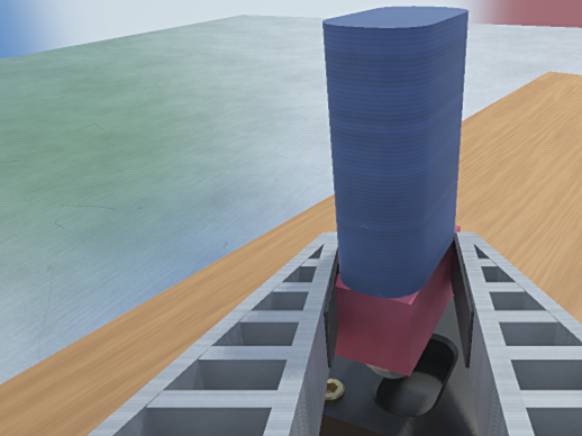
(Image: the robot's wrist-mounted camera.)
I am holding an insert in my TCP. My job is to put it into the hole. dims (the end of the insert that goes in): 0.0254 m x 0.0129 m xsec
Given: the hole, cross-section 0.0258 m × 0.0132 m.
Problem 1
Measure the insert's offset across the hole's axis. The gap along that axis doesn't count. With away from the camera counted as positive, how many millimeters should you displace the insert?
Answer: -1.3 mm
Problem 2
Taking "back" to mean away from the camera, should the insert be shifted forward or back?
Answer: forward
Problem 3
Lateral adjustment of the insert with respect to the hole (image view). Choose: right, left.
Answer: Right
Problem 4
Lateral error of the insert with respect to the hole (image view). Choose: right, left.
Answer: Left
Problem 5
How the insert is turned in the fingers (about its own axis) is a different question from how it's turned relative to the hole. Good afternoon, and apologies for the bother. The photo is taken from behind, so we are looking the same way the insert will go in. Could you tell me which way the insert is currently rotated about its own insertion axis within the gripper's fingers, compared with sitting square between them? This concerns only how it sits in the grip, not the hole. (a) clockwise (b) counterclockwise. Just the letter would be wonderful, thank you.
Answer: a
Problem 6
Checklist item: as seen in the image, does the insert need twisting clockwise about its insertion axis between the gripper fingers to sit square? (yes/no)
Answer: No
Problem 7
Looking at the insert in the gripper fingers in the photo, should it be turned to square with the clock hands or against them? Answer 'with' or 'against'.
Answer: against
